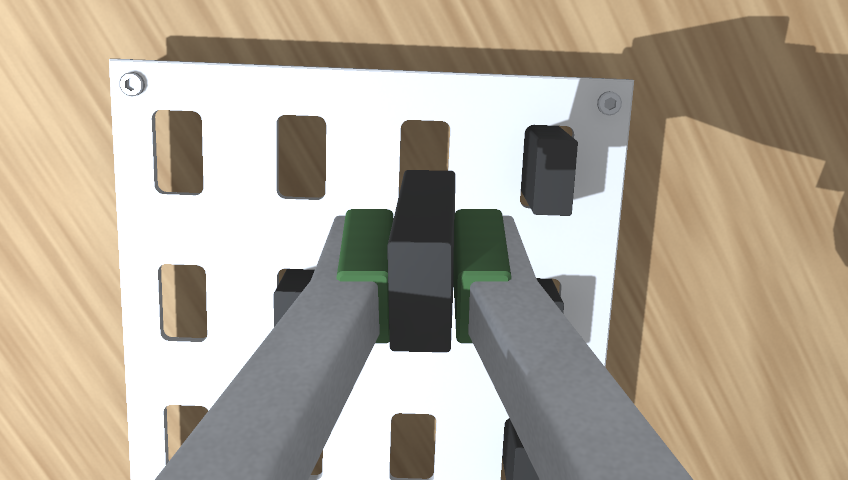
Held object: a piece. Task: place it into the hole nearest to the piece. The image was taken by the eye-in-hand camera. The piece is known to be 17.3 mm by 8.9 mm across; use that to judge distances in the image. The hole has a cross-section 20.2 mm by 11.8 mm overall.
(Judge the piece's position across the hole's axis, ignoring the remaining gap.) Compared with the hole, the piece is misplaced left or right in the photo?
Right
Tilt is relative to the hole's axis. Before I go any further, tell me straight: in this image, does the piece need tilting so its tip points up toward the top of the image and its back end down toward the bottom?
No
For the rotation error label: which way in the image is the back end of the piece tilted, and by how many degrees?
Left, 3°
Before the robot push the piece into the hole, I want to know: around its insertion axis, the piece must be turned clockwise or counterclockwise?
Clockwise
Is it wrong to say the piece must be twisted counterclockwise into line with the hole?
Yes
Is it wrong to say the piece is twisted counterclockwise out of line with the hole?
No
